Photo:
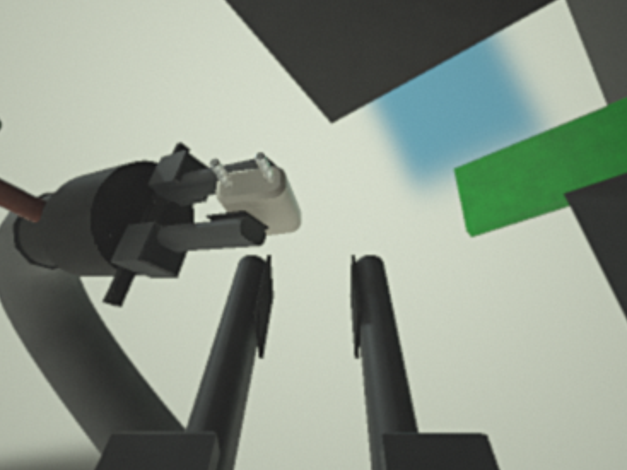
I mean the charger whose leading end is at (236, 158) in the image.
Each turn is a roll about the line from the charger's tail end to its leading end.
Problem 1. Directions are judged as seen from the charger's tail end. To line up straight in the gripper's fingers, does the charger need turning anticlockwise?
yes
